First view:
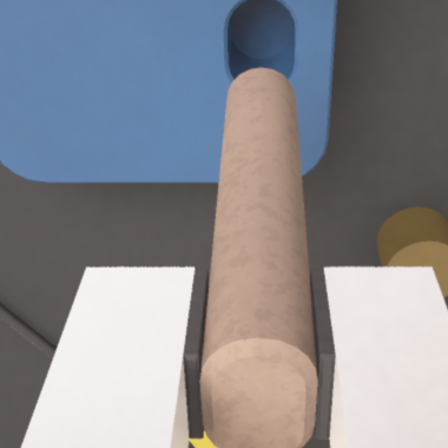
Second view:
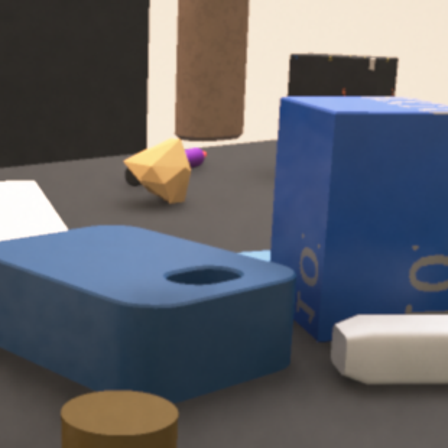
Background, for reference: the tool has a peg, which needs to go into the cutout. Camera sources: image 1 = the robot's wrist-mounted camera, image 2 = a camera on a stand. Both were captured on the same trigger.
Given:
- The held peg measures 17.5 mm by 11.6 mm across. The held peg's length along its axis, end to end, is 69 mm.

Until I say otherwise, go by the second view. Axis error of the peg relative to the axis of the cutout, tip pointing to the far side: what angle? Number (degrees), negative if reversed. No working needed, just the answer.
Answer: 0
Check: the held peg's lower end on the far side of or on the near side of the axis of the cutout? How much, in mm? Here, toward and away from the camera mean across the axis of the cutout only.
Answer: 0 mm
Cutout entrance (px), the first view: (261, 48)
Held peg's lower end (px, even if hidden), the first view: (261, 115)
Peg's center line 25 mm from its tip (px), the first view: (260, 189)
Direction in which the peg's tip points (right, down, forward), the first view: [0.01, -0.63, 0.77]
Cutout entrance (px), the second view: (203, 274)
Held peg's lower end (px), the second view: (209, 138)
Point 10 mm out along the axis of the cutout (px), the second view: (205, 233)
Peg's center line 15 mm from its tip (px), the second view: (211, 71)
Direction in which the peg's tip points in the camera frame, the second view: [-0.02, 0.95, 0.32]
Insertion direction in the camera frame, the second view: [-0.02, 0.95, 0.32]
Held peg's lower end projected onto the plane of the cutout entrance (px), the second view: (203, 274)
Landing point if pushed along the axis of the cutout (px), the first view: (261, 48)
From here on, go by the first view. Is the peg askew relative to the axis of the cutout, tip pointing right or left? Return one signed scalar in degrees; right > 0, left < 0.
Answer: 0
